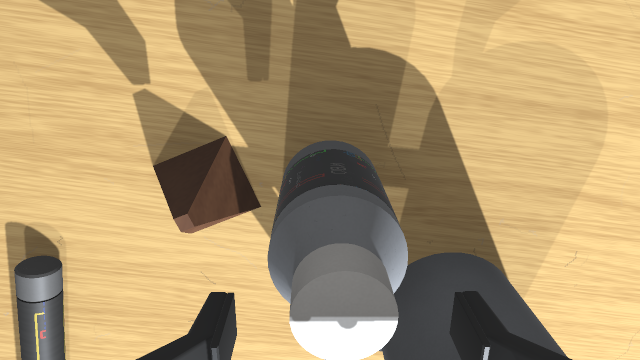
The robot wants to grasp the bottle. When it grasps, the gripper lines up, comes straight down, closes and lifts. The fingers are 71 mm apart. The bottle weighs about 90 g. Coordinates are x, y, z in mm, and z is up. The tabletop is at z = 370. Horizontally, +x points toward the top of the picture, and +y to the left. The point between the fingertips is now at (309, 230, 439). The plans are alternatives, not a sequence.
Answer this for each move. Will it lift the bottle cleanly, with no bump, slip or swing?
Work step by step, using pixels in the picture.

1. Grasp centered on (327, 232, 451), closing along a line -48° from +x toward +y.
Open fingertips: (253, 353) and (439, 209)
Their height above the table: 81 mm
Way in: clear.
The fingers overlap it by 14 mm from their tips.
Width at the pads: 27 mm
Once gripped, the pads press on it head-on.
Weight: about 90 g
Center of mass: (334, 226), 0 mm horizontally from the middle of where it's gripped
The pads can hold that.
Answer: Yes.

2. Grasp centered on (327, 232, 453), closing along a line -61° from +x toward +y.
Open fingertips: (236, 340) and (456, 233)
Their height above the table: 83 mm
Way in: clear.
The fingers overlap it by 13 mm from their tips.
Width at the pads: 27 mm
Once gripped, the pads press on it head-on.
Weight: about 90 g
Center of mass: (334, 226), 0 mm horizontally from the middle of where it's gripped
The pads can hold that.
Answer: Yes.
